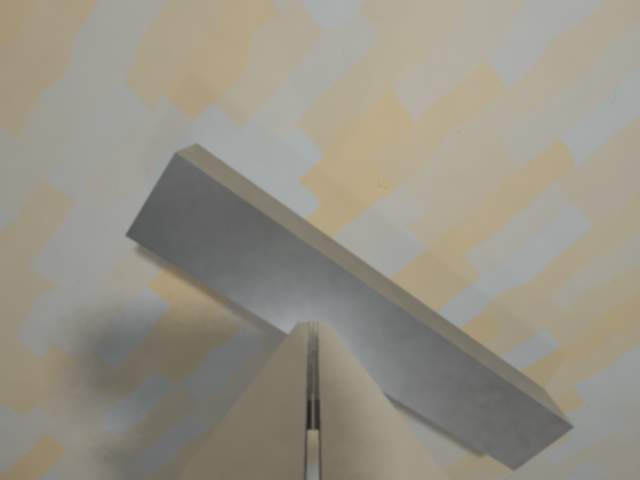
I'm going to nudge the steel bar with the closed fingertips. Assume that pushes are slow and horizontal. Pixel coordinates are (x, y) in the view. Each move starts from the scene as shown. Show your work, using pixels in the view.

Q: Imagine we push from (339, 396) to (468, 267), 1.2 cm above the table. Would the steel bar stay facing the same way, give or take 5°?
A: Center of mass: (374, 326)
Looking along the push, its line passes 1.2 cm right of the center of mass.
Pushing on the right turns it counterclockwise.
Answer: No

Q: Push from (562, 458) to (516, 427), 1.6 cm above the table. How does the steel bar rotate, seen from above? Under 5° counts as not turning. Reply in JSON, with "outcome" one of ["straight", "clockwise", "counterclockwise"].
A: Center of mass: (374, 326)
The line of the push goes through the center of mass.
That leaves almost no lever to turn it.
Answer: {"outcome": "straight"}

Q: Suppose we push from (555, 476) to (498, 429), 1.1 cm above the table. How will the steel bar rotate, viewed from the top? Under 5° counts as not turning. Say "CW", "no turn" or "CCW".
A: Center of mass: (374, 326)
Looking along the push, its line passes 0.1 cm left of the center of mass.
That leaves almost no lever to turn it.
Answer: no turn

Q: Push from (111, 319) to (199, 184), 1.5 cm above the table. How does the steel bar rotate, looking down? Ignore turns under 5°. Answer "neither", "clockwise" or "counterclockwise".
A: Center of mass: (374, 326)
Looking along the push, its line passes 9.5 cm left of the center of mass.
Pushing on the left turns it clockwise.
Answer: clockwise

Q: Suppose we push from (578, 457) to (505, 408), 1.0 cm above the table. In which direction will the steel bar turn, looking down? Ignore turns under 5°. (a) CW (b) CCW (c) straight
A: Center of mass: (374, 326)
Looking along the push, its line passes 0.1 cm right of the center of mass.
That leaves almost no lever to turn it.
Answer: c

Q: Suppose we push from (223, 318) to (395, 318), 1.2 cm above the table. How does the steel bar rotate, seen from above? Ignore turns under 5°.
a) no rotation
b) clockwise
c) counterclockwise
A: Center of mass: (374, 326)
Looking along the push, its line passes 0.4 cm left of the center of mass.
The fingertip meets that side 53° from head-on, so it slides along it, and the force ends up left of the center of mass.
That turns it clockwise.
Answer: b

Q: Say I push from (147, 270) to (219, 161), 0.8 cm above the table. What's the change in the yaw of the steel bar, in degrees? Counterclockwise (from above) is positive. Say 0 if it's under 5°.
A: Center of mass: (374, 326)
Looking along the push, its line passes 9.4 cm left of the center of mass.
Pushing on the left turns it clockwise.
Answer: -20

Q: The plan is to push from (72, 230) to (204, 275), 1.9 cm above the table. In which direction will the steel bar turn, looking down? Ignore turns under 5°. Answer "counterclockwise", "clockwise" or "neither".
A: Center of mass: (374, 326)
Looking along the push, its line passes 0.1 cm left of the center of mass.
That leaves almost no lever to turn it.
Answer: neither
